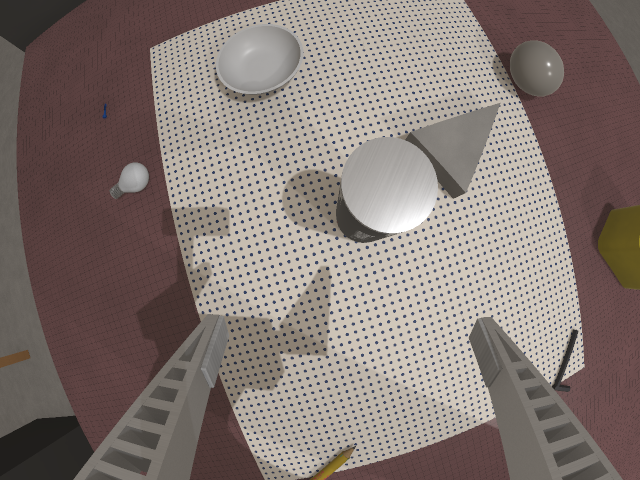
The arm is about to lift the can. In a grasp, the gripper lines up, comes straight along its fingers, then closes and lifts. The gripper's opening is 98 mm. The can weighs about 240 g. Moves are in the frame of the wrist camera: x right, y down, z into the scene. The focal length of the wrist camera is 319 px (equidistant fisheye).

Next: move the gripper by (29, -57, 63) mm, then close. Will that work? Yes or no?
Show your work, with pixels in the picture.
Open fingertips: (307, 199) and (469, 204)
Their height above the table: 118 mm
Way in: clear.
The fingers overlap it by 23 mm from their tips.
Width at the pads: 52 mm
Once gripped, the pads press on it about 5° from head-on.
Weight: about 240 g
Center of mass: (373, 203)
The pads can hold that.
Answer: Yes
